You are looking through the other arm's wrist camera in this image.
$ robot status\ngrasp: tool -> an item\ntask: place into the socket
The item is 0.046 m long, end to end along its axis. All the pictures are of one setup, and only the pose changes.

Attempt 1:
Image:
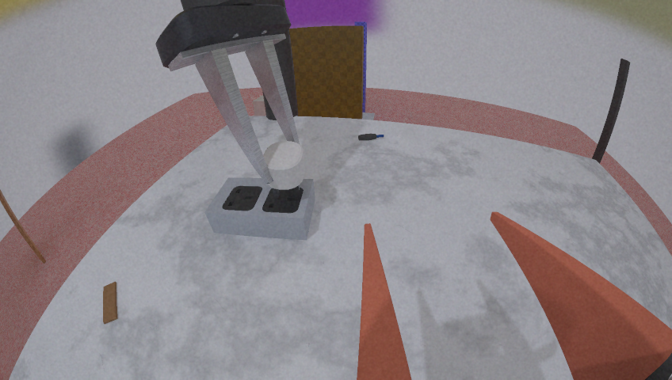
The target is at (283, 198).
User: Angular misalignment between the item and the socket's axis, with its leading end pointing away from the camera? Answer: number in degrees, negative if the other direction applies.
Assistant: 10.4
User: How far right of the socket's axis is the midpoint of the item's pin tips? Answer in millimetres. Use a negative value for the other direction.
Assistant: 6.9
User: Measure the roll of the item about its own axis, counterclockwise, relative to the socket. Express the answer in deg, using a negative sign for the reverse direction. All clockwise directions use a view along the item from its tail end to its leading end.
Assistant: 1.4
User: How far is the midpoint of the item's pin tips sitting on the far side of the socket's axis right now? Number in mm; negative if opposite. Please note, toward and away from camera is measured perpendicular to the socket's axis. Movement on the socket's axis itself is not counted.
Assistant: 9.7
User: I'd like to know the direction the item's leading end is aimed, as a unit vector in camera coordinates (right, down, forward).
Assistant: [-0.02, 0.69, 0.73]

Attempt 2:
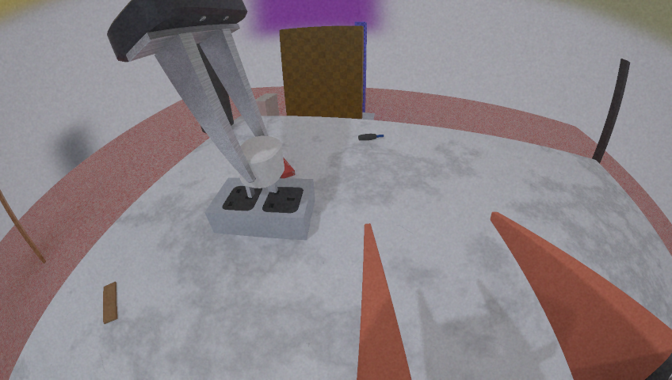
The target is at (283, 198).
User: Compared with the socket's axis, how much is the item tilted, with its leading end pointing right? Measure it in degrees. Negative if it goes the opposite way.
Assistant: -0.8
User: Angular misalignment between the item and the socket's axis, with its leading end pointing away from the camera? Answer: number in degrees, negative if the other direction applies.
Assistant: 4.9
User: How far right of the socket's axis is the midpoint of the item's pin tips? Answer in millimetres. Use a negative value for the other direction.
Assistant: -14.7
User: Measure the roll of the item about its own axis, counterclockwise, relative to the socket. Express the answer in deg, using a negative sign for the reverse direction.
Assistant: -9.6
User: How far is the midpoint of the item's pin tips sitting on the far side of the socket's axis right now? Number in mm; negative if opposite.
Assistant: -8.5
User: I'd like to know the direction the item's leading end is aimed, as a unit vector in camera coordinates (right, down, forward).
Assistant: [-0.02, 0.76, 0.65]

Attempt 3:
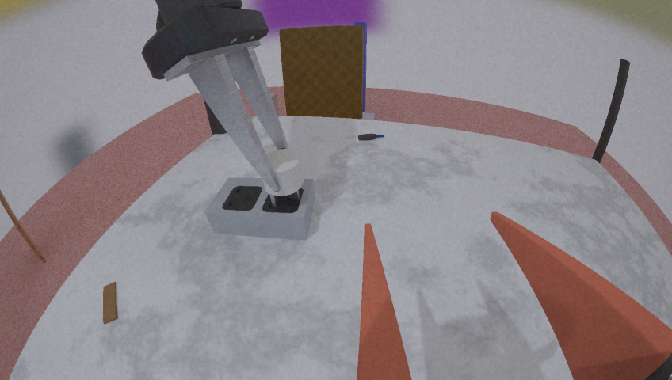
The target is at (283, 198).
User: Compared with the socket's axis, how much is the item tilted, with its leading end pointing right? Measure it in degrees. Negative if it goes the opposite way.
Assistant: 1.7
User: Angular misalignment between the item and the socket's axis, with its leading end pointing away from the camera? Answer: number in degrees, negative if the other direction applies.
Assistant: -0.7
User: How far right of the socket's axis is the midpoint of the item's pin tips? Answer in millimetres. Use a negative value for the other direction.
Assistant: 4.9
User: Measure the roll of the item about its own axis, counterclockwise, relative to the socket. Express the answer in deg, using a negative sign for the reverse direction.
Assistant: -4.3
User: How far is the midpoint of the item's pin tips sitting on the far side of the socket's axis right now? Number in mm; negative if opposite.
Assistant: -1.6
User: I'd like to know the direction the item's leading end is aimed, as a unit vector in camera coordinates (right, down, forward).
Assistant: [0.05, 0.81, 0.59]

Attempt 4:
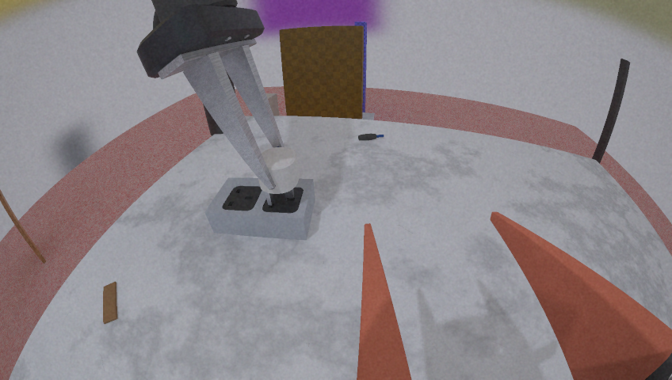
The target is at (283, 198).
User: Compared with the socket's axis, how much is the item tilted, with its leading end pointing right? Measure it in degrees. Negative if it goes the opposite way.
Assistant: 0.0
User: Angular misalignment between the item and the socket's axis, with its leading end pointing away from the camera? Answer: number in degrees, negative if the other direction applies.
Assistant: 0.0
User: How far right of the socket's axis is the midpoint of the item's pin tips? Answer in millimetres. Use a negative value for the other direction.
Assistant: 0.0
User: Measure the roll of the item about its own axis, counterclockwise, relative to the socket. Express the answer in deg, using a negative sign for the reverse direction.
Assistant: 0.0
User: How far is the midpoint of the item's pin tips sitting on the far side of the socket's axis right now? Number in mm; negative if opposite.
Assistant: 0.0
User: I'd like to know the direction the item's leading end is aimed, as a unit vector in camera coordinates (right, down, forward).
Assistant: [0.02, 0.81, 0.59]

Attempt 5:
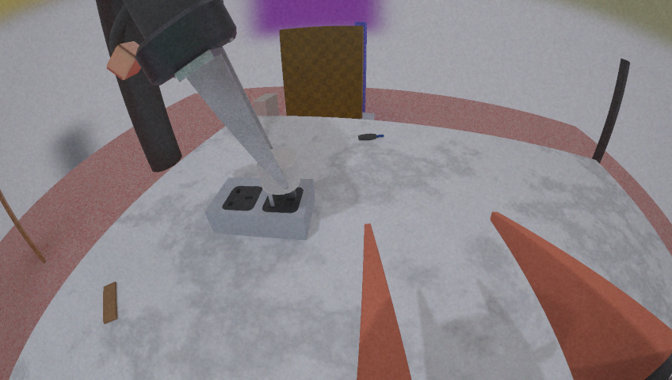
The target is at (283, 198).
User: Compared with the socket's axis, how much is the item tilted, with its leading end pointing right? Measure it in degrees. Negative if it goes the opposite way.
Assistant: 0.8
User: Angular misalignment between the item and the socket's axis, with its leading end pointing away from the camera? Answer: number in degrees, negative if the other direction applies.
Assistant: 0.6
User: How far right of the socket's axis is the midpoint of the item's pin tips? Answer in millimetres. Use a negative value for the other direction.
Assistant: 1.9
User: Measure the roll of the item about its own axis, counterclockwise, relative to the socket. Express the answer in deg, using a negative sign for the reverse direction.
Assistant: 2.8
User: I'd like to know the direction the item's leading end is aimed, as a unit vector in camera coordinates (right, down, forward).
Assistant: [0.03, 0.80, 0.60]

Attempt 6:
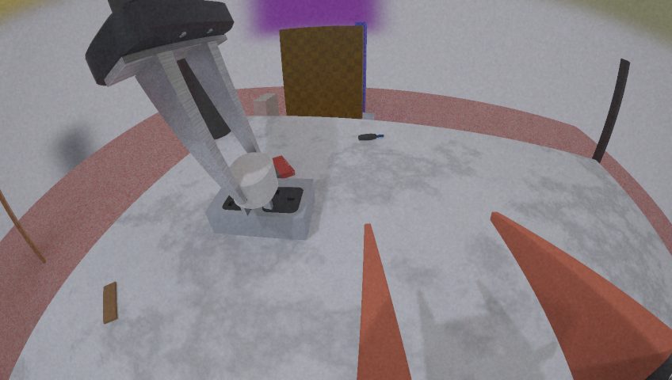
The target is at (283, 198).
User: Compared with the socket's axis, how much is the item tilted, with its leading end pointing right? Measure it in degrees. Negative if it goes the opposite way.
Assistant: 3.1
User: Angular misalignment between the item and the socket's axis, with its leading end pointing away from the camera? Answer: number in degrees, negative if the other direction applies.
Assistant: 7.2
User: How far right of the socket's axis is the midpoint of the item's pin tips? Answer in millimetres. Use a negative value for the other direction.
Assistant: -22.0
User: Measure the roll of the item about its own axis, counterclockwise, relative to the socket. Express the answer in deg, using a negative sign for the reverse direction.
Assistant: -8.8
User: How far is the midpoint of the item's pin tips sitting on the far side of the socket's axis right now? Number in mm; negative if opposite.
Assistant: -20.5
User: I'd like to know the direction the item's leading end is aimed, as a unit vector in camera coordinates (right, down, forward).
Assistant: [0.03, 0.72, 0.70]

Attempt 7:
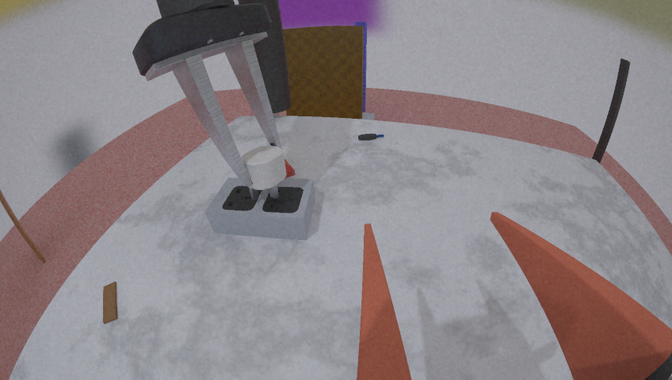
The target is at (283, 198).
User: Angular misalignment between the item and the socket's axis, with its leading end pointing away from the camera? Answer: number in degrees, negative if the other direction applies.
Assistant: -5.0
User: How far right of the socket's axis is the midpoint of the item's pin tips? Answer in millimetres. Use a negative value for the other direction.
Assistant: -13.2
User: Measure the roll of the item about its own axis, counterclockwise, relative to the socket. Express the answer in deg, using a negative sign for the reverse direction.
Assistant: -23.2
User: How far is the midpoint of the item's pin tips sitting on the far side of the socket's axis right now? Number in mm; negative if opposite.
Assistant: 4.9
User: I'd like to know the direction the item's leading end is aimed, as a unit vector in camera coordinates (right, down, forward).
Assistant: [0.03, 0.85, 0.52]

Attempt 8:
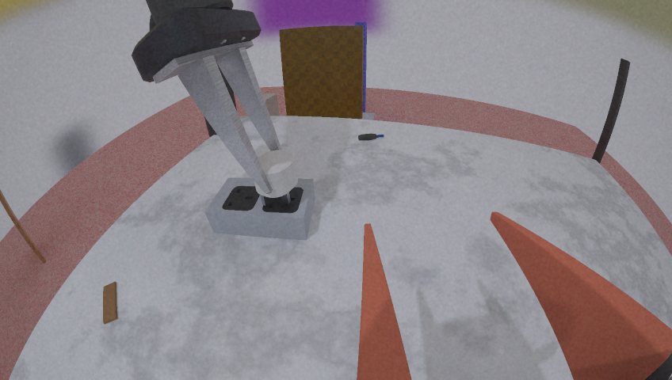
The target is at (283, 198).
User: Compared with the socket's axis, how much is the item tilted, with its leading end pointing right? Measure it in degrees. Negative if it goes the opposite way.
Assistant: 0.0
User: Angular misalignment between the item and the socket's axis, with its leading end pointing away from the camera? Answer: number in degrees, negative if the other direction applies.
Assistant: 0.0
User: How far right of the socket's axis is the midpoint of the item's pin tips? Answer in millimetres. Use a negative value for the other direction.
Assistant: -3.2
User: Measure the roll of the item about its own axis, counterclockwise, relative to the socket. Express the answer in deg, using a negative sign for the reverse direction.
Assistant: -21.9
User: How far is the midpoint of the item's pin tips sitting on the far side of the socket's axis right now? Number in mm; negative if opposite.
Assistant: -2.7
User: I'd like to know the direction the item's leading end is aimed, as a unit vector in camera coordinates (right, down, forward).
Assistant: [0.02, 0.81, 0.59]
